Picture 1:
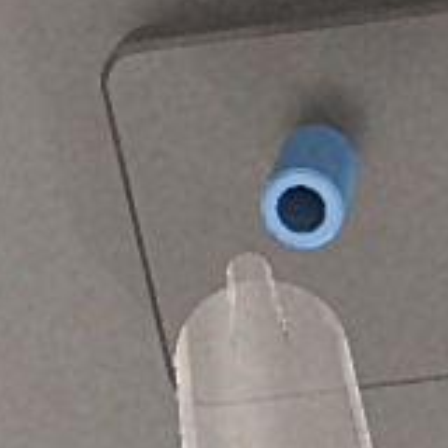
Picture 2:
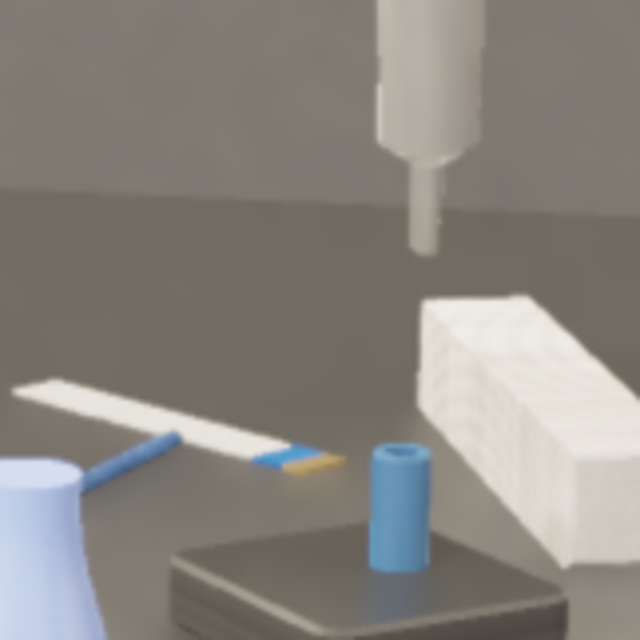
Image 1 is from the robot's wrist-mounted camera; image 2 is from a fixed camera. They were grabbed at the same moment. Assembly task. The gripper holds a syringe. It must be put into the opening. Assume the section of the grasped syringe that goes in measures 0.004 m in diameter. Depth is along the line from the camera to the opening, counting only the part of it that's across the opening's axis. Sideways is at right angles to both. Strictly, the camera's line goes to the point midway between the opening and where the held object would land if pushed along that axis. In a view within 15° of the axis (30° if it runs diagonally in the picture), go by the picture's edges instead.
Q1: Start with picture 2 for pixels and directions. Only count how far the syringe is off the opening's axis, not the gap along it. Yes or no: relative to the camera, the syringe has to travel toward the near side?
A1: Yes
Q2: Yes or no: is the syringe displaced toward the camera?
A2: No
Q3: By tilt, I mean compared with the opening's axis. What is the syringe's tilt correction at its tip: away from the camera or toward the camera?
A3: The tip needs 12° toward the camera.
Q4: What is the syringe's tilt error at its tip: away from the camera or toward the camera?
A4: The tip is off by 12° away from the camera.
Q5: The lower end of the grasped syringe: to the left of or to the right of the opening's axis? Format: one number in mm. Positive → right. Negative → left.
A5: 1.9
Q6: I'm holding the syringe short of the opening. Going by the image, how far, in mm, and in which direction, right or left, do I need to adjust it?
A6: 1.9 mm, left
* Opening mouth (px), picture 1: x=301, y=209
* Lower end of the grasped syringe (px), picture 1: x=248, y=272
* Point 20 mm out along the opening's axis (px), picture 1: x=275, y=287
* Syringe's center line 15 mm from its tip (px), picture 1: x=263, y=362
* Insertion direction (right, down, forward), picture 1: [-0.01, -0.48, 0.88]
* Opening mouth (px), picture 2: x=402, y=451
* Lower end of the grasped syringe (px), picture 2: x=425, y=249
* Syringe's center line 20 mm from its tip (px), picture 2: x=429, y=94
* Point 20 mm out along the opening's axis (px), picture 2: x=407, y=289
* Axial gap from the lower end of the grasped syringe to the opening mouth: 24.4 mm
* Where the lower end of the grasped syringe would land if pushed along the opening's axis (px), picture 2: x=418, y=446
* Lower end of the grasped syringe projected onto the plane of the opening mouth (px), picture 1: x=284, y=177
